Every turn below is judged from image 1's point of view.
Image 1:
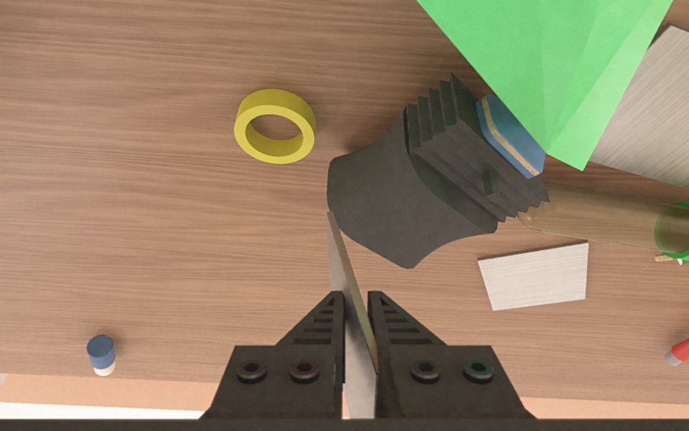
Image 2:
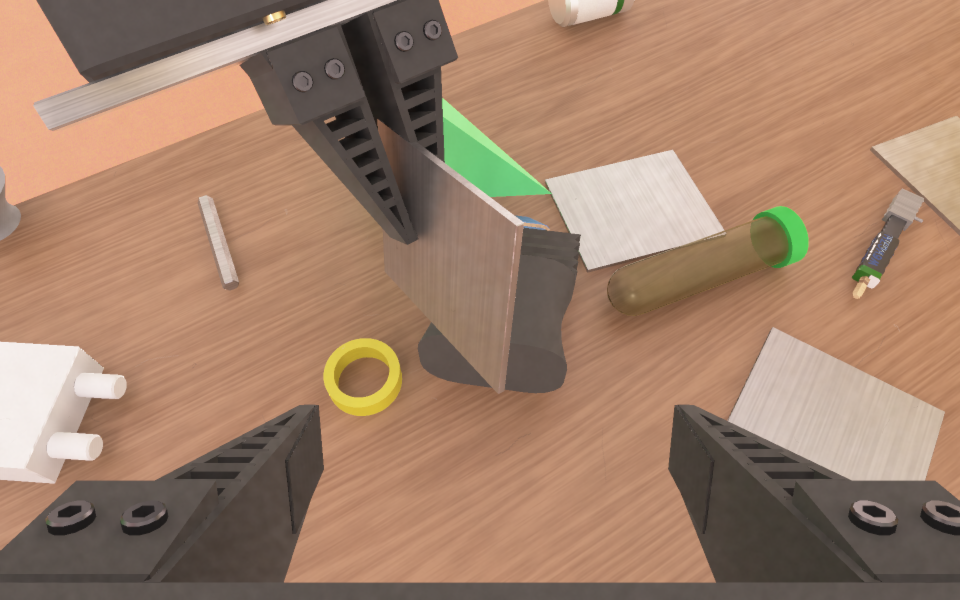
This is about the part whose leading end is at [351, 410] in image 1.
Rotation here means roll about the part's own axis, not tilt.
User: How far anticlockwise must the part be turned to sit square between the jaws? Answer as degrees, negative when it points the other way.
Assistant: -13
